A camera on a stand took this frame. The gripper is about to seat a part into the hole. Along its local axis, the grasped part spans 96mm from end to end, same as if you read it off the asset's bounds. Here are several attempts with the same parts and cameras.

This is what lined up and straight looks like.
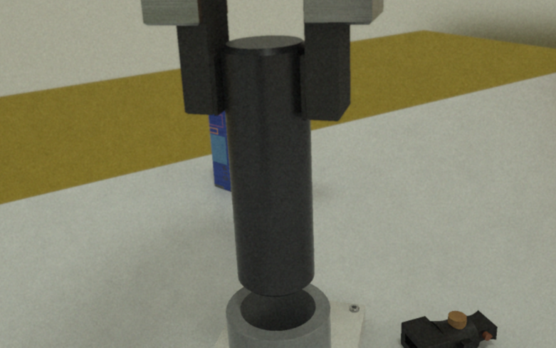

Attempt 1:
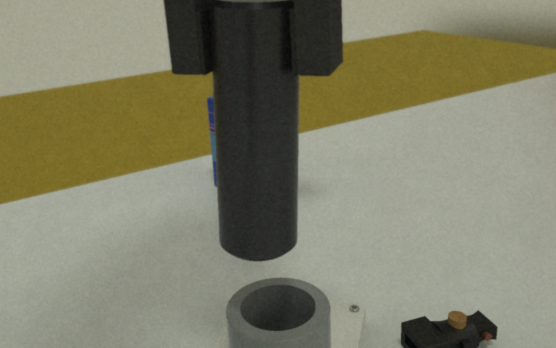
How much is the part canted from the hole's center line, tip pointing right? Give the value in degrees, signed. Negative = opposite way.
-2
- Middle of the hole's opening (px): (277, 306)

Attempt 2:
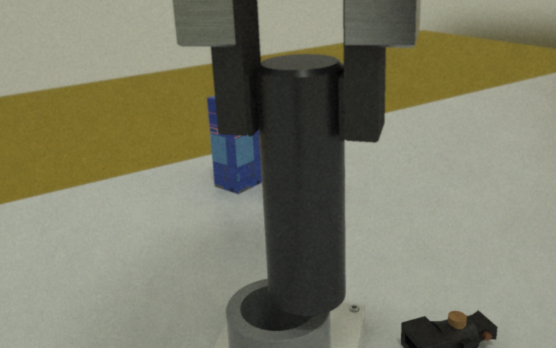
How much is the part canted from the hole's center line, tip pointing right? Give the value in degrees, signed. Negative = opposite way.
0
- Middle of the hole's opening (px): (277, 306)

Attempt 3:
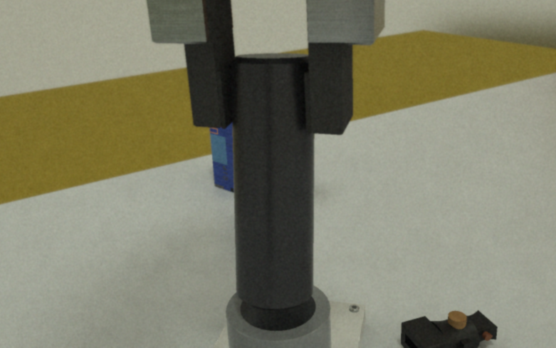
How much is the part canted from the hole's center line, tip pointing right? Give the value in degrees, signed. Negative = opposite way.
-2
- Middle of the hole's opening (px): (277, 306)

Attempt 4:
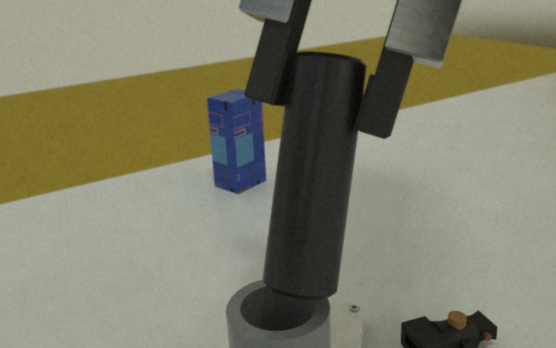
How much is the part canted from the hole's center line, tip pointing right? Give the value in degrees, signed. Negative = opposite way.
-10
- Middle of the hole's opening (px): (277, 306)
